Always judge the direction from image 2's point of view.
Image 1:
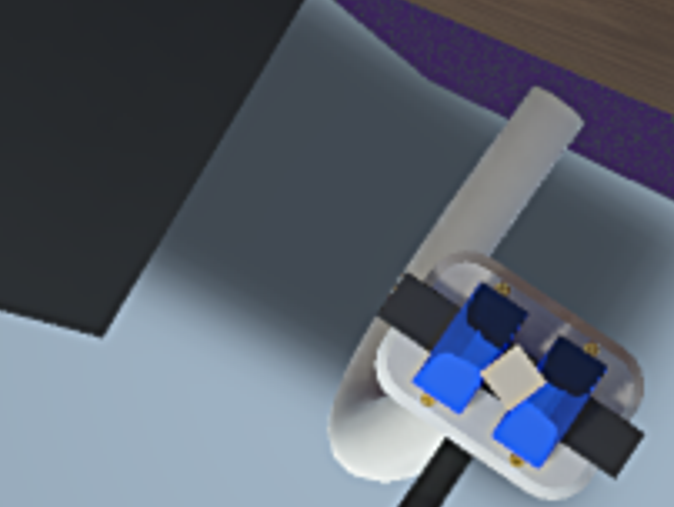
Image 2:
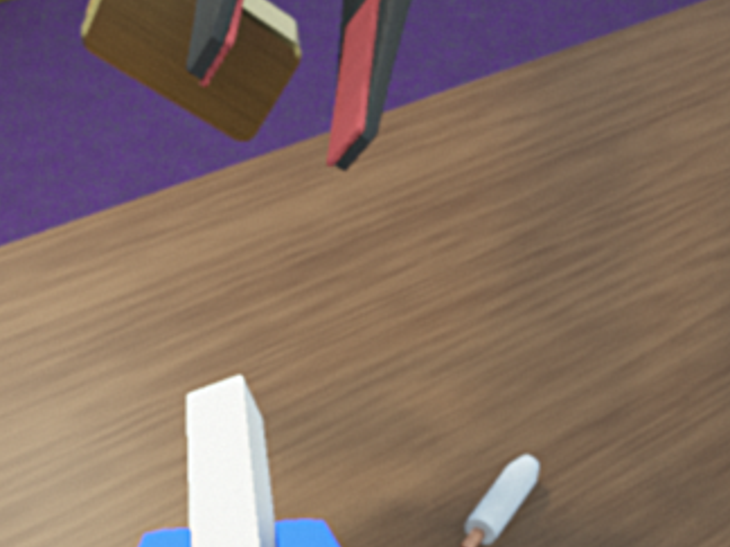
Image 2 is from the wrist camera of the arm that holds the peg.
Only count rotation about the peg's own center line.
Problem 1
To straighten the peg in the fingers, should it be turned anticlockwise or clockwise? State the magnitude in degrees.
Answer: Clockwise, 18.8°

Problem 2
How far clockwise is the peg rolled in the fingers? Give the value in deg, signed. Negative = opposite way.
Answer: -18.8
